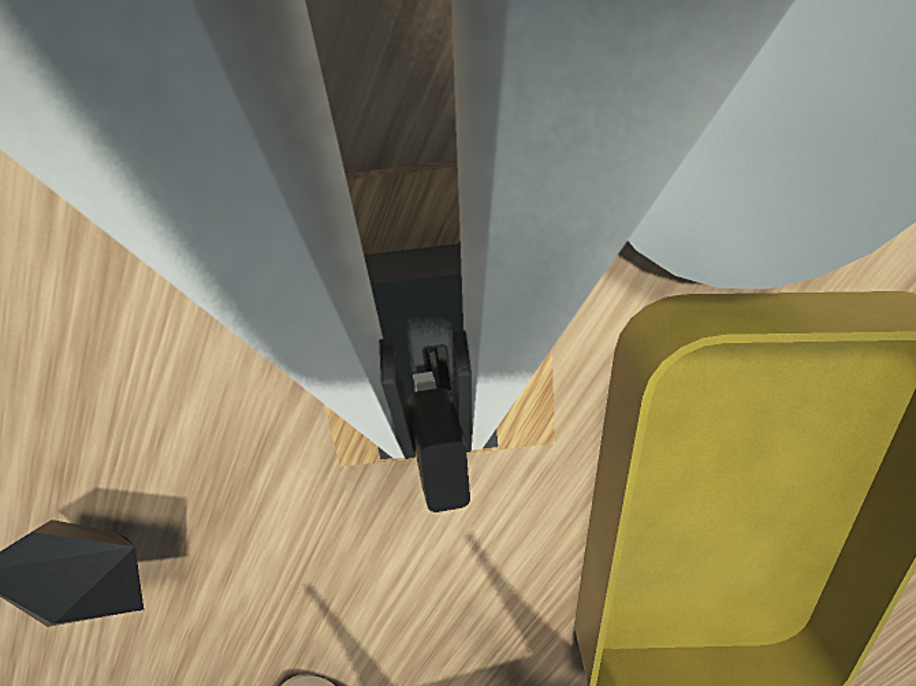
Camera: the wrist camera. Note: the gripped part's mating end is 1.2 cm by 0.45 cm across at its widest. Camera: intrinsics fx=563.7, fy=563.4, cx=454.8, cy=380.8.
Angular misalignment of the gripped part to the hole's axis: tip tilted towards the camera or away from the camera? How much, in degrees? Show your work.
If it were straight, the gripped part would be seen about 31° from end-on
It's seen about 31° from end-on
Its back end leans 31 - 31 = 0°
Answer: 0°
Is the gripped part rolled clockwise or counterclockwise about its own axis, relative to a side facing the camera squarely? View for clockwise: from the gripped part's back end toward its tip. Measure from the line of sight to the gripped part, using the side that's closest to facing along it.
Clockwise
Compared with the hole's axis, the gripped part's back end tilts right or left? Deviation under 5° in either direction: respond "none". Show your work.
Tip at [425, 394]
30 mm back along its center line: [444, 472]
If it were straight, that would be at [421, 475]
The difference has a component of 23.5 px right
At about 5.23 px/mm, that's 23.5 / 5.23 = 4.5 mm
Its back end leans asin(4.5 / 30) = 9° that way, so its tip points left
Answer: Right
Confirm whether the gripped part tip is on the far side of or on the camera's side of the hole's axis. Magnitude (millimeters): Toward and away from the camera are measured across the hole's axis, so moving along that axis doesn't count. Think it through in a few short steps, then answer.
Tip at [425, 394], hole at [437, 370]
Gap along the axis ≈ 10.0 mm
Pushed straight in, it lands at [426, 374]
Its miss has a component of 4.4 px away from the camera
Scale that way ≈ 3.47 px/mm
Offset = 4.4 / 3.47 = 1.3 mm
Answer: 1.3 mm to the far side
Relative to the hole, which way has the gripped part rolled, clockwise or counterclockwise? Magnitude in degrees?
2° clockwise
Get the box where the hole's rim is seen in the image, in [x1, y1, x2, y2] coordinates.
[424, 346, 451, 392]
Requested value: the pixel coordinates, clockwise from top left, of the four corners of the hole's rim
[424, 348], [445, 346], [451, 390], [431, 392]
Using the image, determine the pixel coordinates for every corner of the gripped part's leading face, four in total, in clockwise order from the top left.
[412, 373], [432, 371], [436, 414], [418, 417]
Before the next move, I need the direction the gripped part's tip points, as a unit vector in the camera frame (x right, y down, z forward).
[-0.17, -0.48, 0.86]
